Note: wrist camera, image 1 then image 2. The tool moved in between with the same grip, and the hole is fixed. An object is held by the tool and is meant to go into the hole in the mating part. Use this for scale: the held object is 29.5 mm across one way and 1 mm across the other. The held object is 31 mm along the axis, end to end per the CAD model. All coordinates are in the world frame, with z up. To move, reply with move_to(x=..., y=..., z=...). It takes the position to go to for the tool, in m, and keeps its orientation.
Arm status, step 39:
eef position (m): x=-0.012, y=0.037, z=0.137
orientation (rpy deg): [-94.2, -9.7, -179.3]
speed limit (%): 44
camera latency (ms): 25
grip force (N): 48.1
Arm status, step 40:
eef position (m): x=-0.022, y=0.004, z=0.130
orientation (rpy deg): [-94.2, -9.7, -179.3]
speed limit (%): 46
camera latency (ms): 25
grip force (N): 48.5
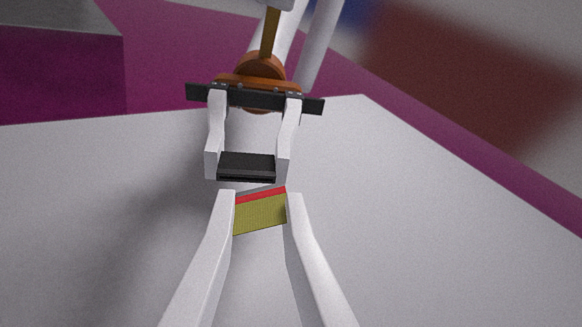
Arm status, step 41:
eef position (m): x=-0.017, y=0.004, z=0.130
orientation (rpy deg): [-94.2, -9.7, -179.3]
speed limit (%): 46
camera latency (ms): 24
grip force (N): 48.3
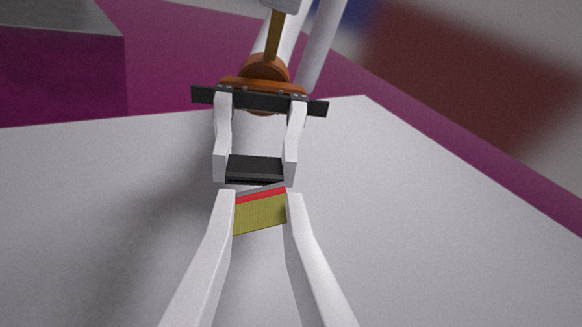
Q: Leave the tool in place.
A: move_to(x=-0.017, y=0.004, z=0.130)
